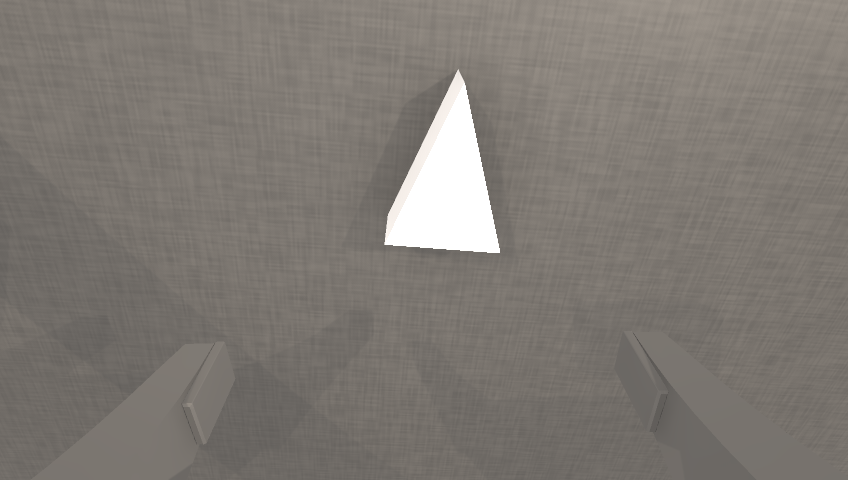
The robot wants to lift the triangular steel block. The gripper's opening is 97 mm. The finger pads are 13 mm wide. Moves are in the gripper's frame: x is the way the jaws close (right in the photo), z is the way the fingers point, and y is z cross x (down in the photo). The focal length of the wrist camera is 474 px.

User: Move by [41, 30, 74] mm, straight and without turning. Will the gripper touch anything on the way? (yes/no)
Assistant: no
